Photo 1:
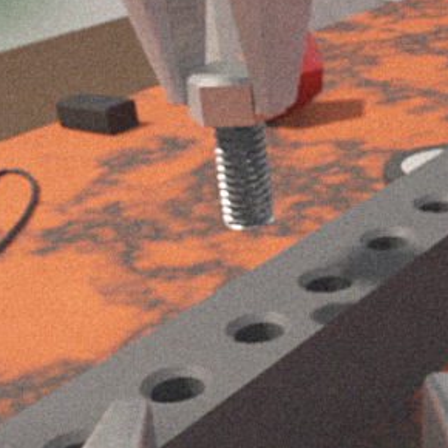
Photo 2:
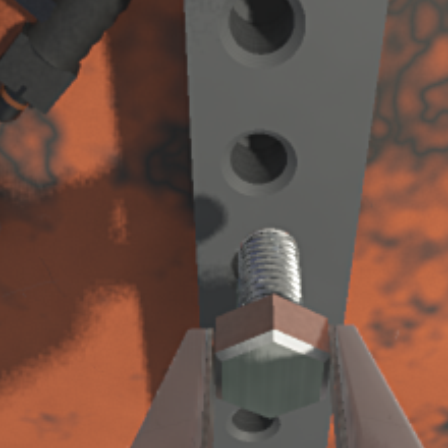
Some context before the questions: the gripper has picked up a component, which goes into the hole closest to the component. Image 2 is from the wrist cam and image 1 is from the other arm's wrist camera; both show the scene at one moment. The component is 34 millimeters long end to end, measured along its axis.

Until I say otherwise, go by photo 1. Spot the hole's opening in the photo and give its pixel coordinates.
(258, 327)

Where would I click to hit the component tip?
(250, 221)

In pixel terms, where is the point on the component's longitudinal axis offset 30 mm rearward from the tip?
(233, 89)

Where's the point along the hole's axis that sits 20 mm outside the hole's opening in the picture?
(247, 250)

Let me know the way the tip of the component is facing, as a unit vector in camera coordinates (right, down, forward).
[0.07, 0.84, 0.54]

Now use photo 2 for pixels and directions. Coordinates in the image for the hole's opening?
(258, 164)

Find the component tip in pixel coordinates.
(268, 251)

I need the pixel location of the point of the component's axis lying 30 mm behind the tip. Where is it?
(271, 362)

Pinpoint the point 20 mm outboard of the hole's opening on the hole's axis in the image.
(261, 218)

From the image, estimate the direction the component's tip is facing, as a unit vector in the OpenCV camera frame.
[0.01, -0.71, 0.70]

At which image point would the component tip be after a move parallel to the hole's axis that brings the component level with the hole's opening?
(264, 180)

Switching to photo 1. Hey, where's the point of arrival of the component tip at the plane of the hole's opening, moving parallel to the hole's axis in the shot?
(263, 319)

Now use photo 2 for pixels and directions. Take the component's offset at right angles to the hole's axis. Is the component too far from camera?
Yes

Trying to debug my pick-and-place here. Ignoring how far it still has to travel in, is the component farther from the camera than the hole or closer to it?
Farther

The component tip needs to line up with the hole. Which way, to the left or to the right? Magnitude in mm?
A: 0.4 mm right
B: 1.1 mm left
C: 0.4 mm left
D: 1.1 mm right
B

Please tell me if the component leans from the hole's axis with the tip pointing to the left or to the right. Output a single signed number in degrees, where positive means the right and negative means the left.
1

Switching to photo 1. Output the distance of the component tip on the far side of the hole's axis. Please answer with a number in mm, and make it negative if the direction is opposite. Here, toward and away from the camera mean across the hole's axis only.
3.8

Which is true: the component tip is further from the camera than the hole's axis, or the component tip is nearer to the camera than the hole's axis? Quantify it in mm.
Further, 3.8 mm
